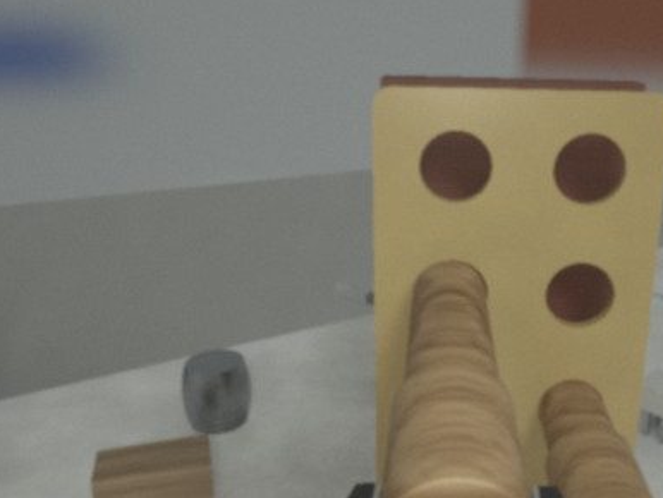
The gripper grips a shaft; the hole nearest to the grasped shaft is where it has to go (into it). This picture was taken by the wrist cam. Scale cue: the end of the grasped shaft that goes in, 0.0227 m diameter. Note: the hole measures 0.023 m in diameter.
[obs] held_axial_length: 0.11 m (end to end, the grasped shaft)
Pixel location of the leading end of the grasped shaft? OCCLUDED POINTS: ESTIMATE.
(448, 294)

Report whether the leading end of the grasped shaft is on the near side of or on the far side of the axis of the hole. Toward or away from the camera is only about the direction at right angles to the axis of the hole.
near side

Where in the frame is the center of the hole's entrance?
(452, 293)

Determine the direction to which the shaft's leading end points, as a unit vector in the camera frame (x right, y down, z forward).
[-0.02, -0.33, 0.94]

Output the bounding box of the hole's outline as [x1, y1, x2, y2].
[418, 260, 487, 325]

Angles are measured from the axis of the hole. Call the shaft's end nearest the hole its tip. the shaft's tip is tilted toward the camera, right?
yes

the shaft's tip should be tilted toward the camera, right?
no

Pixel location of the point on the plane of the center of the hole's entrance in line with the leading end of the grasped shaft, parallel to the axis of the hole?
(448, 281)

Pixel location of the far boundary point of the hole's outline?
(453, 325)

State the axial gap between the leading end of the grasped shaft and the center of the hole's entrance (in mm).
12.3 mm

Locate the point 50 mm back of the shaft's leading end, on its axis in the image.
(451, 372)
